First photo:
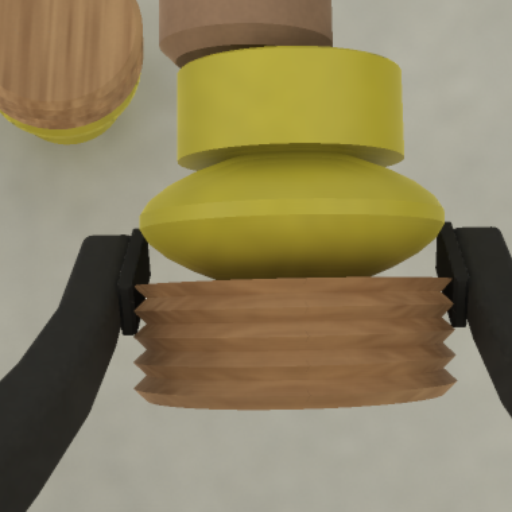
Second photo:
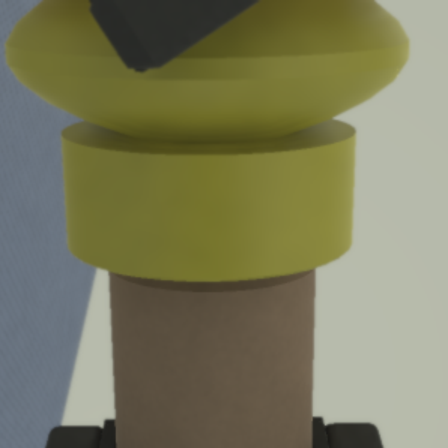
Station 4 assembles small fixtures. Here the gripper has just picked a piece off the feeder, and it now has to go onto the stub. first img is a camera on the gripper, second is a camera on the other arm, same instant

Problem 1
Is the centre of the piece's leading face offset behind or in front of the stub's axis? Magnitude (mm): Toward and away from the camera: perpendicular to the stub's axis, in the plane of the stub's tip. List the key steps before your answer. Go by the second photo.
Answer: The second photo: leading end at (209, 242), stub at (212, 243)
The first photo: leading end at (289, 74), stub at (246, 62)
Let g be the gap along the axis, d the offset away from the second photo's camera, and s the offset to the right in the second photo
s ≈ -0.2 mm
In the second photo it looks 0.1 mm out along the axis: 0.97 g + 0.25 d = 0.1
In the first photo it looks 5.4 mm across the axis (right is positive): -1.0 d - 0.02 s = 5.4
Solving: g = 1.5 mm, d = -5.4 mm
Final answer: 5.4 mm in front
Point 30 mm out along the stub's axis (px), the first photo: (250, 302)
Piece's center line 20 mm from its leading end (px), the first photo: (292, 232)
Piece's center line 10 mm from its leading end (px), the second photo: (208, 141)
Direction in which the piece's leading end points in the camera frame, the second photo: [0.01, 0.93, 0.36]
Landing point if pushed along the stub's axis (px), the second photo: (210, 256)
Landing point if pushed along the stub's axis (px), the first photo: (289, 62)
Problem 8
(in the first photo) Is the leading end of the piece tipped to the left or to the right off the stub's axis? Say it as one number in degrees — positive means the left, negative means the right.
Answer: 0
